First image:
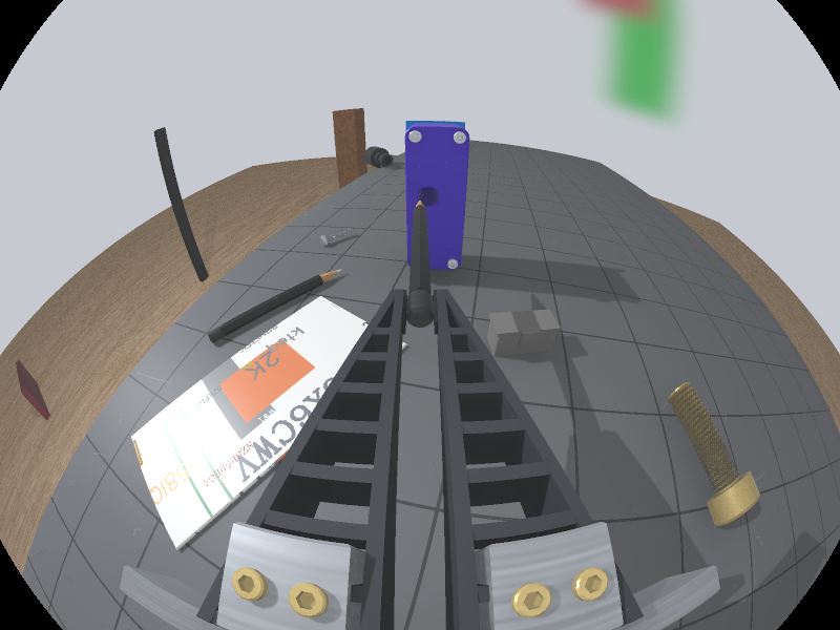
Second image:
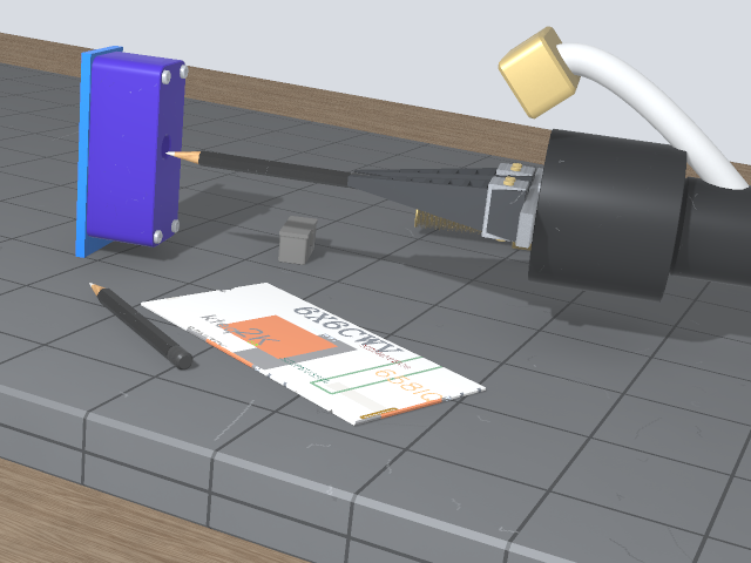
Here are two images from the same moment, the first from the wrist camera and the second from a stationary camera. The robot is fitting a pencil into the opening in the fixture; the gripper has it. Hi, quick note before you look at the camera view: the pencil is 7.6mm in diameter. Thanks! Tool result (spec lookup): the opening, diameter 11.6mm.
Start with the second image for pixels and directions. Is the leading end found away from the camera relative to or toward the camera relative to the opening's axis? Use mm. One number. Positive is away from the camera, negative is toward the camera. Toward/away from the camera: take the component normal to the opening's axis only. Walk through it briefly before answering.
The second image: leading end at [166, 152], opening at [166, 147]
The first image: leading end at [420, 200], opening at [428, 196]
Let g be the gap along the axis, d the offset away from the second image's camera, and s the offset downward in the second image
s ≈ 2.8 mm
In the second image it looks 0.4 mm out along the axis: 0.94 g + 0.35 d = 0.4
In the first image it looks -4.8 mm across the axis (right is positive): 0.97 d - 0.26 s = -4.8
Solving: g = 2.0 mm, d = -4.2 mm
So: -4.2
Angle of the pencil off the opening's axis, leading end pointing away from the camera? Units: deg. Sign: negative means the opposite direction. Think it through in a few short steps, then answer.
If it were straight, the pencil would be seen about 69° from end-on
It's seen about 70° from end-on
Its tail end leans 70 - 69 = 1° away from the camera, so its leading end points toward the camera
So: -1
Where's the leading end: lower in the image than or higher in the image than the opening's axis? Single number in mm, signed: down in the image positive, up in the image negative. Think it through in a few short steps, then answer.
Leading end at [166, 152], opening at [166, 147]
Gap along the axis ≈ 2.0 mm
Pushed straight in, it lands at [162, 152]
Its miss has a component of 5.8 px down in the image
Scale that way ≈ 2.06 px/mm
Offset = 5.8 / 2.06 = 2.8 mm
So: 2.8
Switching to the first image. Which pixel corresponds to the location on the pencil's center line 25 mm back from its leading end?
[420, 216]
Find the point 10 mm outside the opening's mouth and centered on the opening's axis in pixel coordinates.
[428, 202]
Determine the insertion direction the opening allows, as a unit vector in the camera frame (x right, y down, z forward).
[0.02, -0.64, 0.77]
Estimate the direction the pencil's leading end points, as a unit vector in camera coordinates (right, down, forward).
[0.00, -0.64, 0.76]
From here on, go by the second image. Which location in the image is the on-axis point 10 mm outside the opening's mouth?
[185, 150]
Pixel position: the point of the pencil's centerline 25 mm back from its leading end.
[215, 160]
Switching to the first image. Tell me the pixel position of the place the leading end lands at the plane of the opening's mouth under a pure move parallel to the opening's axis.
[420, 199]
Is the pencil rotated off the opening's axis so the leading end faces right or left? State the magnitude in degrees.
1° left
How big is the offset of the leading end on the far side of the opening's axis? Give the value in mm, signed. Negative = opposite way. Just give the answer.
1.9
